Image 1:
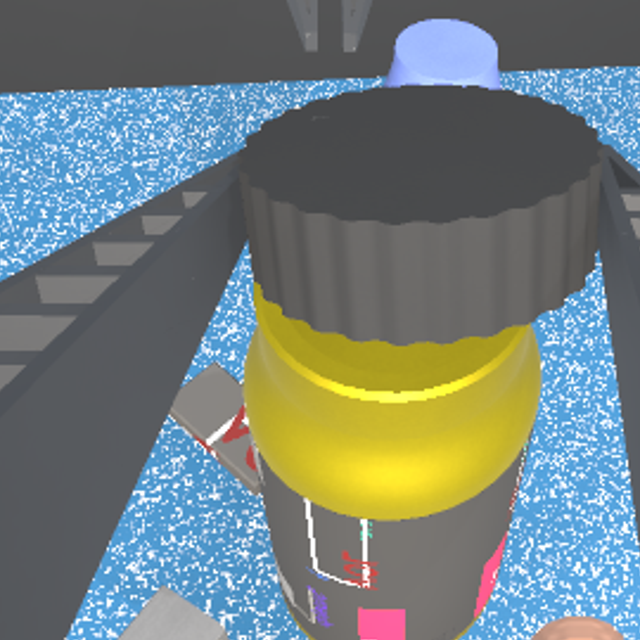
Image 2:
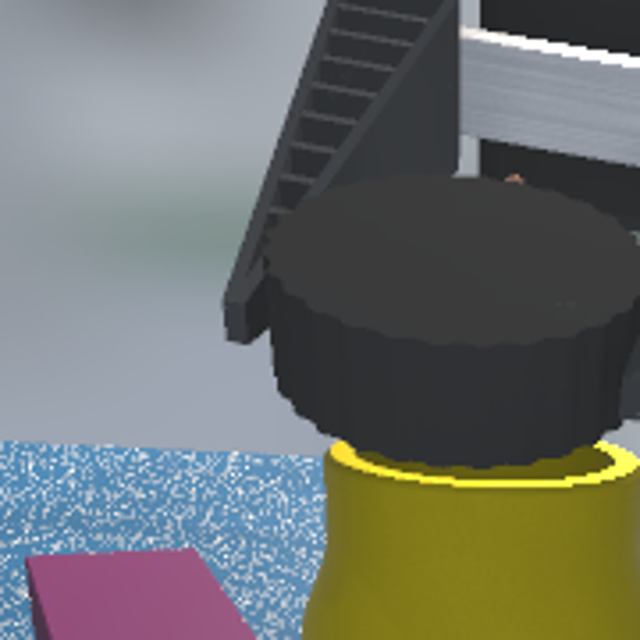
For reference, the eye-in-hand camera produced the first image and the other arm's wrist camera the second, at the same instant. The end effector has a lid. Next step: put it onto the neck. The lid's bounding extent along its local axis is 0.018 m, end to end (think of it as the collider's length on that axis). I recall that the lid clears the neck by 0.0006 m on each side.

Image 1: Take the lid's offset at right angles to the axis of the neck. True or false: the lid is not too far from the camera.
True
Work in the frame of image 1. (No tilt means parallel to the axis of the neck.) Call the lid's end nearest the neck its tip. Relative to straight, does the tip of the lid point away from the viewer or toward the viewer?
toward
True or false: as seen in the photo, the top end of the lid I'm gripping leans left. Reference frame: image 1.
True
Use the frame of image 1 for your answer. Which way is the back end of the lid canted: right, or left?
It's canted left.
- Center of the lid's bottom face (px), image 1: (427, 244)
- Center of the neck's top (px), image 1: (398, 274)
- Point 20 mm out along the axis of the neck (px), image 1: (400, 191)
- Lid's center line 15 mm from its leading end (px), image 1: (424, 157)
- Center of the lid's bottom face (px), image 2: (460, 370)
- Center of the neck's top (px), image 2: (485, 454)
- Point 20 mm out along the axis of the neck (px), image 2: (487, 311)
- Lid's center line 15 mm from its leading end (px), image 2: (460, 271)
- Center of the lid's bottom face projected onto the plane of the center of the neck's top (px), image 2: (460, 448)
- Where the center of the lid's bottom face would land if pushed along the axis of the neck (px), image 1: (425, 288)
